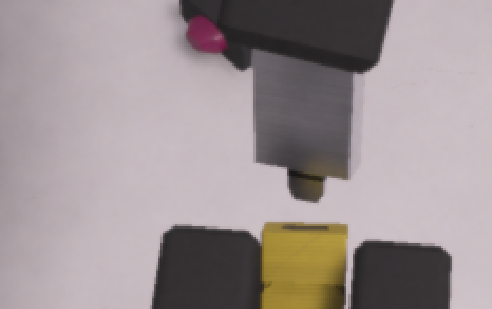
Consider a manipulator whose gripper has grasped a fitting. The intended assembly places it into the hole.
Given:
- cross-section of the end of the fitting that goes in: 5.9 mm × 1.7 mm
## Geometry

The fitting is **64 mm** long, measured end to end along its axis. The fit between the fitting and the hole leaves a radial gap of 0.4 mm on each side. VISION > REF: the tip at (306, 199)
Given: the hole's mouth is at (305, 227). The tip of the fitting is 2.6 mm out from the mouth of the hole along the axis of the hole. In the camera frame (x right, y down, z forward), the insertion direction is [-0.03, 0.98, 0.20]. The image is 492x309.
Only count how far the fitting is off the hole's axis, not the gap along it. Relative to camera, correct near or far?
Near
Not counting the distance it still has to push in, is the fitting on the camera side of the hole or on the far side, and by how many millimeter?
On the far side, 9.3 mm.
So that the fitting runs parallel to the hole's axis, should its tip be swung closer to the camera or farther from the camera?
closer
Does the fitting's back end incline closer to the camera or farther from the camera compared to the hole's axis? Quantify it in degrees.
20° closer
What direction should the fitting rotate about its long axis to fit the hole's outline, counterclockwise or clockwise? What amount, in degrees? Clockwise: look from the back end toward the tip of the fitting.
18° counterclockwise
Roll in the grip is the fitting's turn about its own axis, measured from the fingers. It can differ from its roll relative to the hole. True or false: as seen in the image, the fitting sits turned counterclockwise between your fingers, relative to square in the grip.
False
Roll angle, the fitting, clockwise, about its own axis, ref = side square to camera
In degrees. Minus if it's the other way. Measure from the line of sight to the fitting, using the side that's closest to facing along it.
21
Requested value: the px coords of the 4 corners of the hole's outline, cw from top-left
(282, 225), (329, 226), (328, 230), (281, 228)
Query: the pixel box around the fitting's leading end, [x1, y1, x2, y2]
[293, 195, 320, 204]
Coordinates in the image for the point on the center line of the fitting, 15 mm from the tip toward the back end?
(308, 108)
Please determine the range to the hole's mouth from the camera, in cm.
12.1 cm
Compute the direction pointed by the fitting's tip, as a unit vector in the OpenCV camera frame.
[-0.03, 0.85, 0.52]
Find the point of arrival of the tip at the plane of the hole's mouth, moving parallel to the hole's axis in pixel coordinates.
(306, 216)
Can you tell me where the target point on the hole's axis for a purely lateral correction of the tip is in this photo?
(305, 209)
